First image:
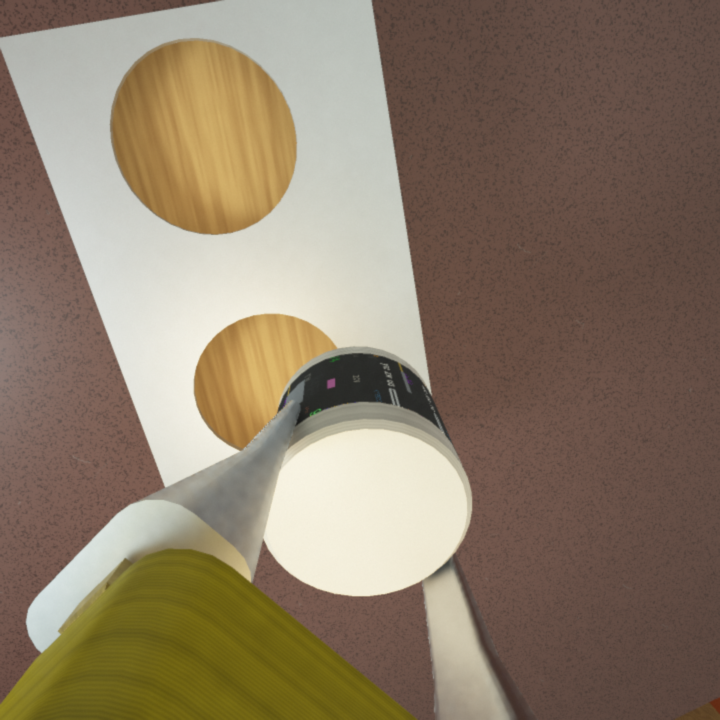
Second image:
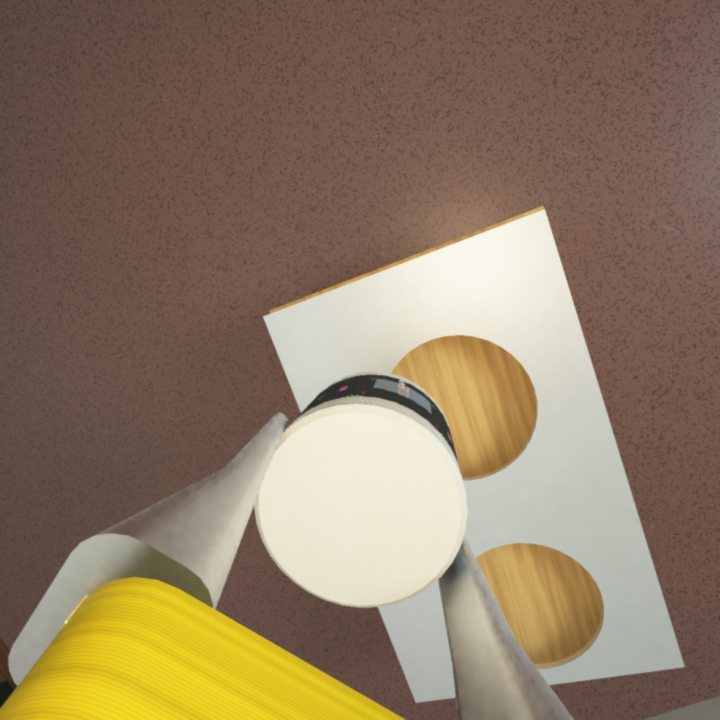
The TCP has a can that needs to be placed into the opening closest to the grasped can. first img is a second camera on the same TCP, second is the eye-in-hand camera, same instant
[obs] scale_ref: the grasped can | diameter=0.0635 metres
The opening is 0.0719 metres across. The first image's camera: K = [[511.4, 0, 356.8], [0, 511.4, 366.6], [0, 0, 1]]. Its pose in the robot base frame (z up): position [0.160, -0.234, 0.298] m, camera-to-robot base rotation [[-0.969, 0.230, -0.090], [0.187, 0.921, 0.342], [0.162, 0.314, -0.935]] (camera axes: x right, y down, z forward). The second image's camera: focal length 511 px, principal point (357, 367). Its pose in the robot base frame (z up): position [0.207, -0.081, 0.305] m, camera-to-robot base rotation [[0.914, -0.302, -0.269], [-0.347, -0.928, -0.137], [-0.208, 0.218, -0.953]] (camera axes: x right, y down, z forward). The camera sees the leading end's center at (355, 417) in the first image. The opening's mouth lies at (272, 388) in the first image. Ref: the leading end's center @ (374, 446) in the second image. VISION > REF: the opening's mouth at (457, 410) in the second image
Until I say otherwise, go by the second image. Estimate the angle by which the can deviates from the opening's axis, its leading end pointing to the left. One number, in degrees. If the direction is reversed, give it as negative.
4
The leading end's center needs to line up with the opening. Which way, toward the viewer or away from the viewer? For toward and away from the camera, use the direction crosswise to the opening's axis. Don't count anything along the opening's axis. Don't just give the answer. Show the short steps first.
The second image: leading end at (374, 446), opening at (457, 410)
The first image: leading end at (355, 417), opening at (272, 388)
Let g be the gap along the axis, d the offset away from the second image's camera, and s the offset to the right in the second image
s ≈ -30.7 mm
In the second image it looks 17.7 mm out along the axis: 0.3 g + 0.93 d + 0.2 s = 17.7
In the first image it looks 12.9 mm out along the axis: 0.35 g - 0.87 d - 0.34 s = 12.9
Solving: g = 39.3 mm, d = 13.0 mm
Final answer: toward
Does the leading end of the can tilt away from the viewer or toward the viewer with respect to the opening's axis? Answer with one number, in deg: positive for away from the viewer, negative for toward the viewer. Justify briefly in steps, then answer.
Leading end at (374, 446)
50 mm back along its center line: (362, 493)
If it were straight, that would be at (347, 502)
The difference has a component of 13.3 px toward the viewer
At about 2.81 px/mm, that's 13.3 / 2.81 = 4.7 mm
Its back end leans asin(4.7 / 50) = 5° that way, so its leading end points away from the viewer
Final answer: 5
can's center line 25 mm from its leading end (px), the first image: (359, 449)
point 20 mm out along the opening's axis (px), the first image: (273, 404)
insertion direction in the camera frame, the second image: [0.21, -0.22, 0.95]
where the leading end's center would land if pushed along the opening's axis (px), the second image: (388, 416)
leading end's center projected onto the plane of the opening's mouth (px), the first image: (342, 384)
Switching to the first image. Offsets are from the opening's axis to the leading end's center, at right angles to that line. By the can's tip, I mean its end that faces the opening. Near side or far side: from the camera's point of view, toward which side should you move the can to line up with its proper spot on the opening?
Near side
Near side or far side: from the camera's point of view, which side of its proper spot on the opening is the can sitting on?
Far side
